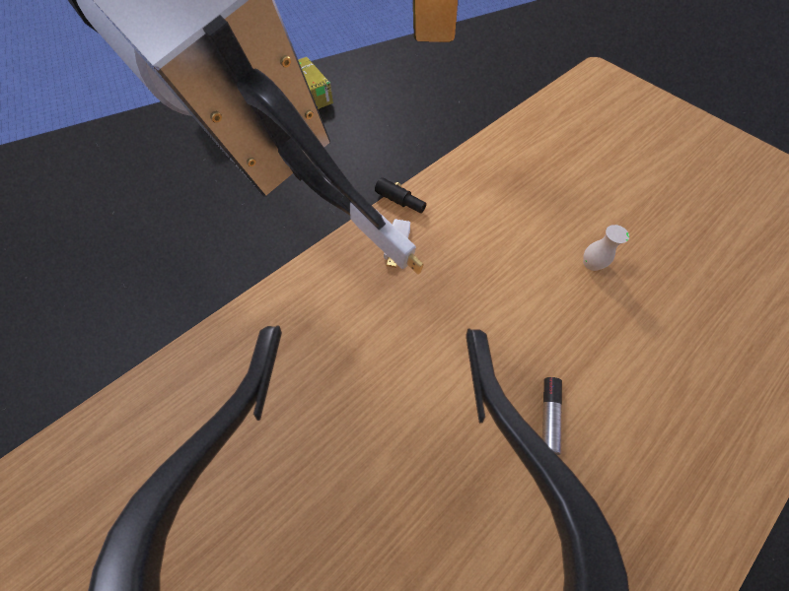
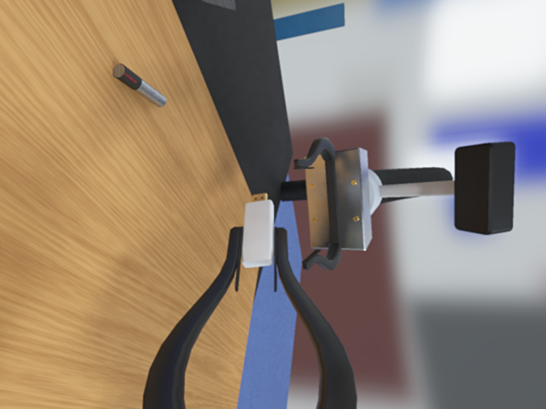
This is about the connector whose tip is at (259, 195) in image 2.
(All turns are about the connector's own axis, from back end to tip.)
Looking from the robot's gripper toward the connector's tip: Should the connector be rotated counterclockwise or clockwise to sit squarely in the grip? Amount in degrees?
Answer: 14° clockwise
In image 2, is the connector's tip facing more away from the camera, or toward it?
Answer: Away
